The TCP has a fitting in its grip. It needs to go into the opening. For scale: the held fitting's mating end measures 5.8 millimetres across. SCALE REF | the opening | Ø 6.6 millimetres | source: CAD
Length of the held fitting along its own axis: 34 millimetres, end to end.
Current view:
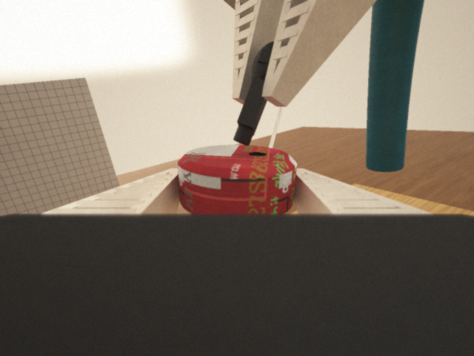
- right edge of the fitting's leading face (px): (249, 145)
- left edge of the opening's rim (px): (248, 153)
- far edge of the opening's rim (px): (257, 152)
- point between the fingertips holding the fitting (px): (257, 102)
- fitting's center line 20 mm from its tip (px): (262, 86)
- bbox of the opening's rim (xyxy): [248, 152, 266, 156]
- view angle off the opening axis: 78°
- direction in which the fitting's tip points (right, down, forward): [-0.36, 0.93, 0.03]
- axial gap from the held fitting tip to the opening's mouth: 5 mm
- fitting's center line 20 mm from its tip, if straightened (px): (242, 78)
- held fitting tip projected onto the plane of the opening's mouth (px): (240, 156)
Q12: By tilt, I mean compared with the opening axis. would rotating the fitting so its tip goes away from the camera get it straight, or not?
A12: yes
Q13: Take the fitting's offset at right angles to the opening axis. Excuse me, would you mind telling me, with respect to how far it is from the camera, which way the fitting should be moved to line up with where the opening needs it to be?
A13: Farther from the camera
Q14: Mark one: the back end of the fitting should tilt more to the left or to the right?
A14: left
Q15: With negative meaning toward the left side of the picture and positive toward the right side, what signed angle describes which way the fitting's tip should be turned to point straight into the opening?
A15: +19°
